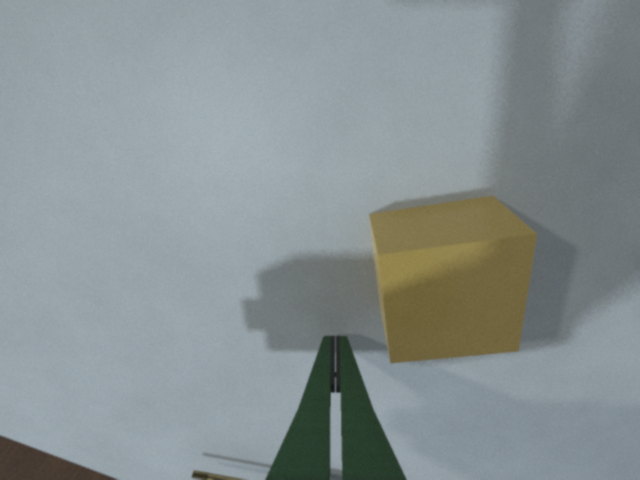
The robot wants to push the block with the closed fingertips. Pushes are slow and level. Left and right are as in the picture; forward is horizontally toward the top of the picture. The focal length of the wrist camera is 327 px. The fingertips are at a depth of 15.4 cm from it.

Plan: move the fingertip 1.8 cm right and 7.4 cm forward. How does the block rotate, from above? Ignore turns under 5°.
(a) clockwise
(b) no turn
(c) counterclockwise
a

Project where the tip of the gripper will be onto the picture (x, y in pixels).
(390, 191)

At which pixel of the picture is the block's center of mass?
(441, 280)
